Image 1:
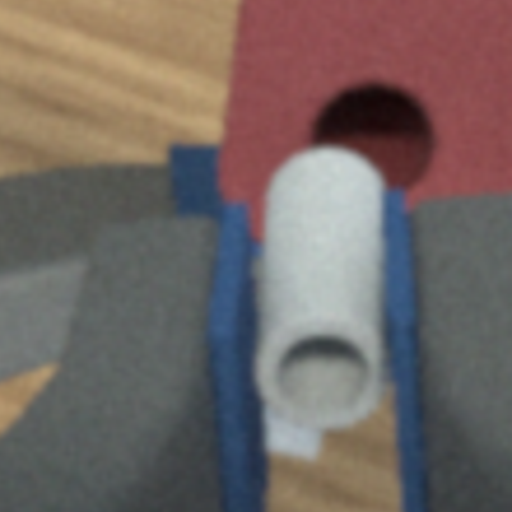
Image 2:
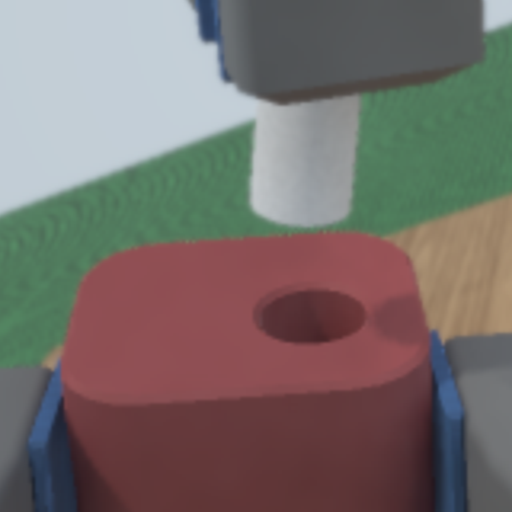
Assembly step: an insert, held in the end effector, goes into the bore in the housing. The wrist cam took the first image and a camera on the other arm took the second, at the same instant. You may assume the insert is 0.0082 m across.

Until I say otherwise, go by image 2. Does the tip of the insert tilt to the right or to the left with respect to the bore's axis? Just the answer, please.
Left
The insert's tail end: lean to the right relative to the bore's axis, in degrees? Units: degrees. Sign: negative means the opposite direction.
7
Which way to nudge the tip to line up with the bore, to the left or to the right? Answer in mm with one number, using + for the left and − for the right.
0
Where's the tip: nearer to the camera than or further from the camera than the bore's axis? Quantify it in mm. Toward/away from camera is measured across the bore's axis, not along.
4 mm nearer
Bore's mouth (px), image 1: (372, 146)
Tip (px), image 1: (326, 202)
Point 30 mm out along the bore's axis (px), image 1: (383, 342)
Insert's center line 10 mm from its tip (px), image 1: (325, 285)
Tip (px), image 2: (300, 203)
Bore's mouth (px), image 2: (312, 311)
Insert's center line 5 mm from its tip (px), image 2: (304, 147)
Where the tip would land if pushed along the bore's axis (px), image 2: (308, 333)
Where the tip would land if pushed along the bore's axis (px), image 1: (327, 134)
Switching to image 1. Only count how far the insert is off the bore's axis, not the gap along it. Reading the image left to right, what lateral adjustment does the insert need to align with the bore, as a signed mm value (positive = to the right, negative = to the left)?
+3 mm
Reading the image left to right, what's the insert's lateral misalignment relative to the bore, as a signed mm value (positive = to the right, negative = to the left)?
-3 mm
